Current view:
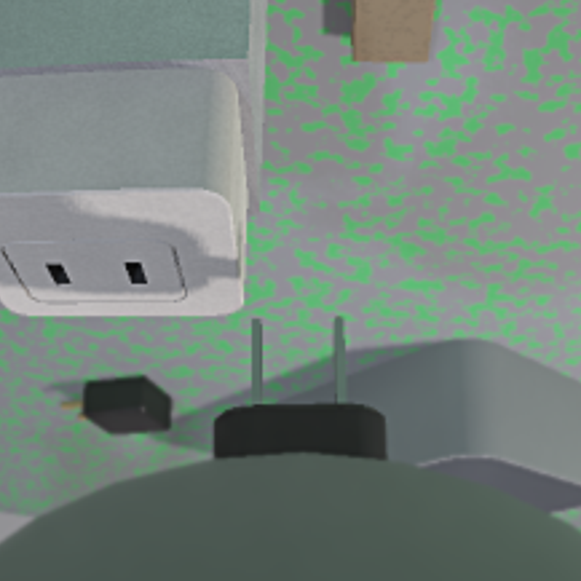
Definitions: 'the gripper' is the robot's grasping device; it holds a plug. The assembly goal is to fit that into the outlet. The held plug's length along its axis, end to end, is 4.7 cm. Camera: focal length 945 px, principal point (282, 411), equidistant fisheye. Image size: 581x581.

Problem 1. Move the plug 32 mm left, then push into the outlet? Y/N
Yes. It's already straight, so go ahead.

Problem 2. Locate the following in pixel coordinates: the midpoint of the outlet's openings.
(96, 273)

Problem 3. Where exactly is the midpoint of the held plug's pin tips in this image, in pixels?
(297, 323)

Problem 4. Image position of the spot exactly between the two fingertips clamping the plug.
(302, 557)

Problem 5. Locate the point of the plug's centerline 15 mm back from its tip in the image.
(299, 415)

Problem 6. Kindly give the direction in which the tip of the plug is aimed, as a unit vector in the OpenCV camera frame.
[-0.01, -0.95, 0.30]

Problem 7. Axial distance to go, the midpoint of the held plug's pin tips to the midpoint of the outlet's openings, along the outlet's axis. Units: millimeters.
7 mm

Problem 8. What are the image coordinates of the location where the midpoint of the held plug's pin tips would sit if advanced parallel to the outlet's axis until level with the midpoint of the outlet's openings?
(298, 283)
